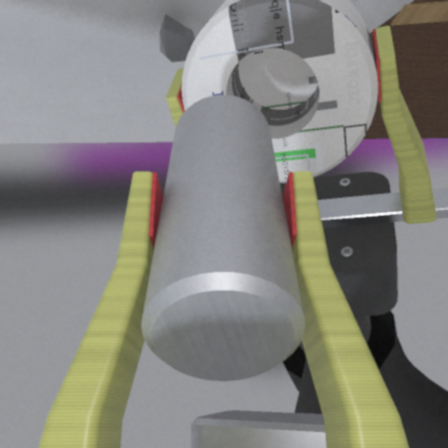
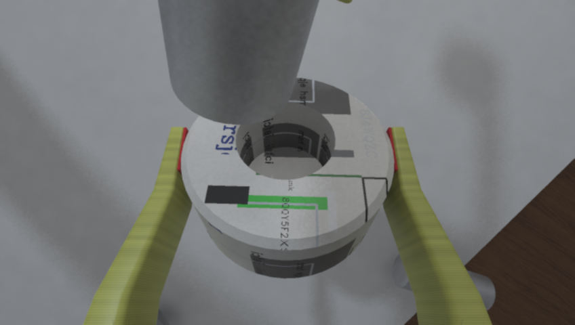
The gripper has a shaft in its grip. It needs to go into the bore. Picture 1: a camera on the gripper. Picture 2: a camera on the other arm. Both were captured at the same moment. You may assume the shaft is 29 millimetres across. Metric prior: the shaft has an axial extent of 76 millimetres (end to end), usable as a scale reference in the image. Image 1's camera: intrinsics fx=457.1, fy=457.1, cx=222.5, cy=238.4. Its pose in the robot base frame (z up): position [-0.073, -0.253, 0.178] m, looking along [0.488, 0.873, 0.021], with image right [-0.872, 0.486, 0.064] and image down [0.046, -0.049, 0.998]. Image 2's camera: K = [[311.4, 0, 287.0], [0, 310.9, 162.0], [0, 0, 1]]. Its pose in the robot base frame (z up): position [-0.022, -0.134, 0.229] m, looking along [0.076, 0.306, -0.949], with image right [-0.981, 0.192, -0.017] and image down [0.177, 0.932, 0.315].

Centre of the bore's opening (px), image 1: (271, 96)
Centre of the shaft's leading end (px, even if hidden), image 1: (222, 138)
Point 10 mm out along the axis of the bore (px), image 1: (268, 108)
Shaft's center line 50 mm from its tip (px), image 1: (222, 244)
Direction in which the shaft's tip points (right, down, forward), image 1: [0.00, -0.63, 0.77]
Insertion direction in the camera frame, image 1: [0.19, -0.63, 0.75]
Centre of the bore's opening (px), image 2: (285, 137)
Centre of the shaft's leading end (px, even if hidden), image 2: (233, 83)
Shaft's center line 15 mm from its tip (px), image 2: (237, 30)
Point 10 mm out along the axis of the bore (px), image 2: (285, 115)
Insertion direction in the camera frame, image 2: [-0.01, 0.57, 0.82]
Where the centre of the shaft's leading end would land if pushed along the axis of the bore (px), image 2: (243, 141)
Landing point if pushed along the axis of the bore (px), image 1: (235, 107)
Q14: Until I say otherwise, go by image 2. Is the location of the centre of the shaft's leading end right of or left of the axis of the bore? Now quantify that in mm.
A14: Left, 13.0 mm
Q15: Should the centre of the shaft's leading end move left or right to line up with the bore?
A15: Right
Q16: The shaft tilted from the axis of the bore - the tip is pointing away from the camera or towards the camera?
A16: Away
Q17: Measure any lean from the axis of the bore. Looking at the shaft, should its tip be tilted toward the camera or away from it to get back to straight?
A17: toward
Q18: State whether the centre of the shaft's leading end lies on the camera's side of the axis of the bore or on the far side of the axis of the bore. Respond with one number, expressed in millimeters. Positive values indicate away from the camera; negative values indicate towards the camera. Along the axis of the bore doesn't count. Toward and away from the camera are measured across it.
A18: -0.3
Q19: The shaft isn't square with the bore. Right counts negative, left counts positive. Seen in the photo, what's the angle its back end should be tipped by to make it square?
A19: 11°
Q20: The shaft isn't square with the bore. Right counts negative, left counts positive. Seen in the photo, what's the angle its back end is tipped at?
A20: -11°
